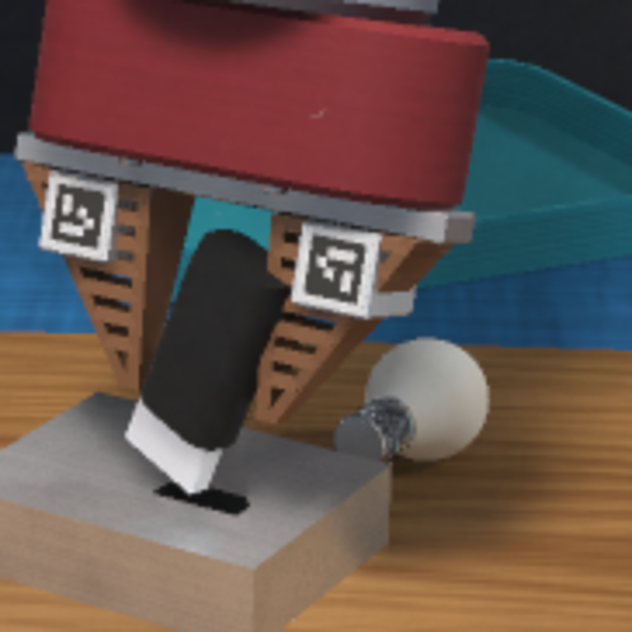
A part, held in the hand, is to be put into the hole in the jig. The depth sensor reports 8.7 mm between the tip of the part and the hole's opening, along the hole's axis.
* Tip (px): (170, 461)
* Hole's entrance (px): (204, 496)
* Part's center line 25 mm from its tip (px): (206, 368)
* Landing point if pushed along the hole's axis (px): (170, 498)
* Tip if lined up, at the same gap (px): (205, 460)
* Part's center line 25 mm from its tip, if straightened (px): (171, 353)

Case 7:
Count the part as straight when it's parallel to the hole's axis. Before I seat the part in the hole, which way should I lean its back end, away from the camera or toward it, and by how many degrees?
Away from the camera, by 10 degrees.

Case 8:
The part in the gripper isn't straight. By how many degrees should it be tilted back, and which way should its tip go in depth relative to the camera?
10°, tip toward the camera

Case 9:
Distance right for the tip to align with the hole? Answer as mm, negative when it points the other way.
7

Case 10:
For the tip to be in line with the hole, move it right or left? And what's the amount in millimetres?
7 mm right

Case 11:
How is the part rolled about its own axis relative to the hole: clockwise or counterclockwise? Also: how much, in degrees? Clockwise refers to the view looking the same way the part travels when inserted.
12 degrees clockwise

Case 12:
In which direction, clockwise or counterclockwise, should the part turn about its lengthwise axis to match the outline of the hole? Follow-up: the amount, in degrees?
12 degrees counterclockwise

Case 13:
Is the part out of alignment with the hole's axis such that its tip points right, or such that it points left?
Left

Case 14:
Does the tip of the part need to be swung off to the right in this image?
Yes.
